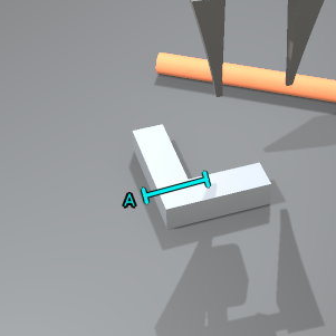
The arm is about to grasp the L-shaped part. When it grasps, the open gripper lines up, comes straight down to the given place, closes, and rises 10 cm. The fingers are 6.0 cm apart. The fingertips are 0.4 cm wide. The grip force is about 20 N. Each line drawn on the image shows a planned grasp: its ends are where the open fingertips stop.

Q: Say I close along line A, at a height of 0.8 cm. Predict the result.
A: It's held firmly, and lifts cleanly.
